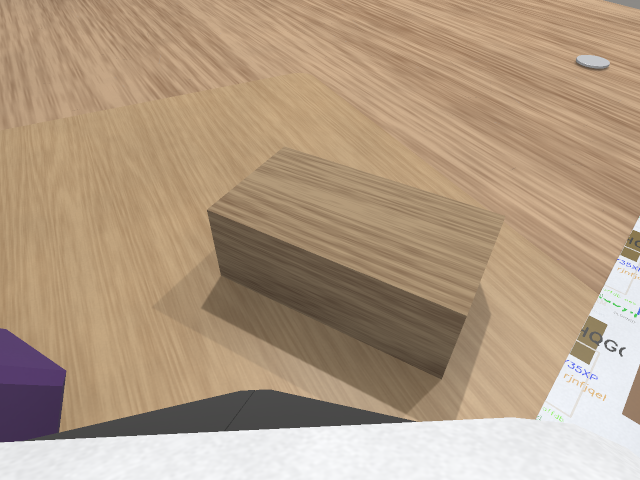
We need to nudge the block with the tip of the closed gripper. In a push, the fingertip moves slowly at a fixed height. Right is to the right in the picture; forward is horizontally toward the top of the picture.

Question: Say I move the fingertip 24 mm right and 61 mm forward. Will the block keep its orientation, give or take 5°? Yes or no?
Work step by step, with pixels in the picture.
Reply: The push goes from (256, 408) to (345, 237).
In the picture, it goes mostly up.
The center of mass is at (352, 248). Projected to the push's height, it's at (354, 227).
The push's line passes through the center of mass.
Pushing up, through the center of mass, slides it with almost no turn.
Answer: Yes

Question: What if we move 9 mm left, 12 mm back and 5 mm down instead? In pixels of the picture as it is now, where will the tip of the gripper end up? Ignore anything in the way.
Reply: (213, 467)

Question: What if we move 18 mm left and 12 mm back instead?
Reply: (169, 459)
